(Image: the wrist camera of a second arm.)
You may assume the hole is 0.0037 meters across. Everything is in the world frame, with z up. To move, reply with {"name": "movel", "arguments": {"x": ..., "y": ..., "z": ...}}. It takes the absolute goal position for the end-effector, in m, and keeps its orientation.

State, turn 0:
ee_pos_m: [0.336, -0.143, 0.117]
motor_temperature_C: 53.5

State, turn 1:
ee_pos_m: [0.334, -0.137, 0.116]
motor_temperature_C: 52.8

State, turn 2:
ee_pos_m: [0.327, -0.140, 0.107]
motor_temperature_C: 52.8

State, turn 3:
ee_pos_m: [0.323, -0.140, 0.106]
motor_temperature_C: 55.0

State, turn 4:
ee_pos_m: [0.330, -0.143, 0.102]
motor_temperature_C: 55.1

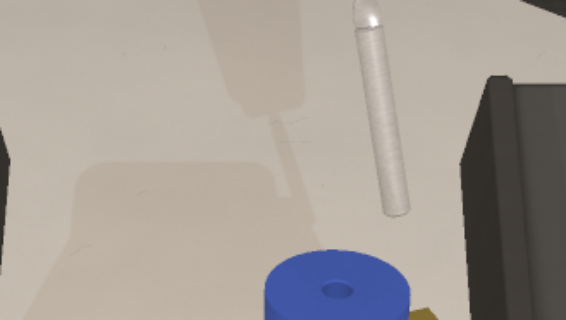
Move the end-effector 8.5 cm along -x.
{"name": "movel", "arguments": {"x": 0.245, "y": -0.143, "z": 0.102}}

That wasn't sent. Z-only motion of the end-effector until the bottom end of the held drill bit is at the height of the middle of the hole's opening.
{"name": "movel", "arguments": {"x": 0.330, "y": -0.143, "z": 0.093}}

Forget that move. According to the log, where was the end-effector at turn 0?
[0.336, -0.143, 0.117]
